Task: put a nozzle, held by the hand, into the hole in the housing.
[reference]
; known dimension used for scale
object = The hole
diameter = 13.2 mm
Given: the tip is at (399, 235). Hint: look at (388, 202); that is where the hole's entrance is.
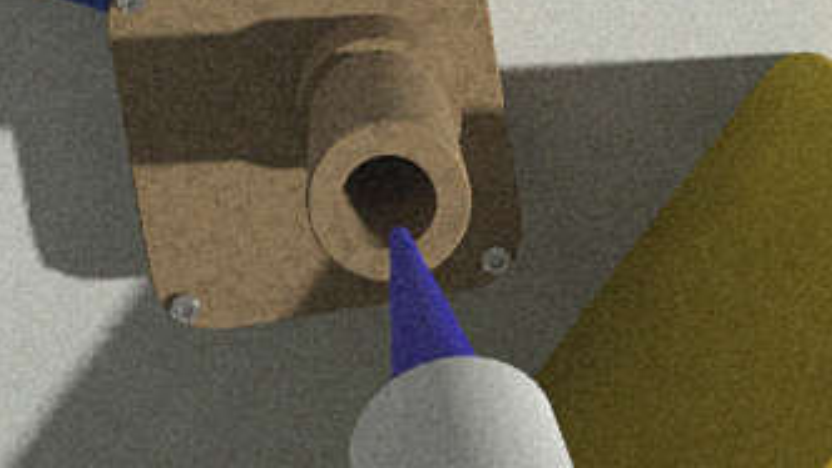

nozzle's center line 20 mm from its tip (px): (432, 365)
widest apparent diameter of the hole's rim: 97 px
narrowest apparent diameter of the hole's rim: 94 px
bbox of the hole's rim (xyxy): [340, 154, 437, 249]
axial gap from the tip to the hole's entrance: 20.7 mm
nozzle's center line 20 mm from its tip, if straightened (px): (410, 332)
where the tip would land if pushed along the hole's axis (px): (390, 160)
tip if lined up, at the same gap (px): (397, 282)

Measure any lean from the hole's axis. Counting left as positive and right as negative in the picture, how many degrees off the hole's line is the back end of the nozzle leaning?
-5°

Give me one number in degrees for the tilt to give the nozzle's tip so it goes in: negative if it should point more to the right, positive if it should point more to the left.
-5°

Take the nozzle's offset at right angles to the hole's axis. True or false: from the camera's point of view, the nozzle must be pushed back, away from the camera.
True

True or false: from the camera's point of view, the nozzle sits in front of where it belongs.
True

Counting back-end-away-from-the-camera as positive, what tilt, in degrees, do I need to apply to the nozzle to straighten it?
-11 degrees
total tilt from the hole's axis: 12°
